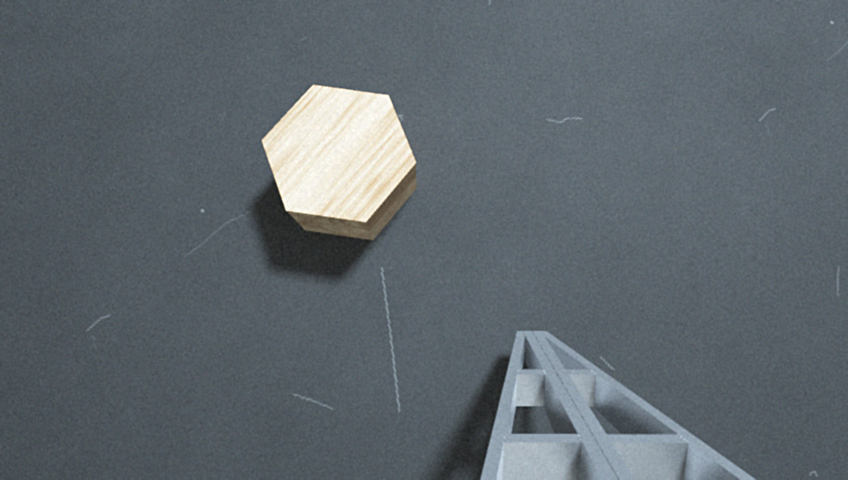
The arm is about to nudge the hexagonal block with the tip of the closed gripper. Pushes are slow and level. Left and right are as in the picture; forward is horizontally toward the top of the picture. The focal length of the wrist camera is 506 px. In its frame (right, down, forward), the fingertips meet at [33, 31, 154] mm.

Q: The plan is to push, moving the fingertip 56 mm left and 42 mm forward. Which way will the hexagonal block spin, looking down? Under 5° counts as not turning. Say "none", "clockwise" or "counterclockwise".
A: clockwise

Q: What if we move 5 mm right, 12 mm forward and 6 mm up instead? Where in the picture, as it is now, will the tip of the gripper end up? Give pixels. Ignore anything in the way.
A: [549, 302]
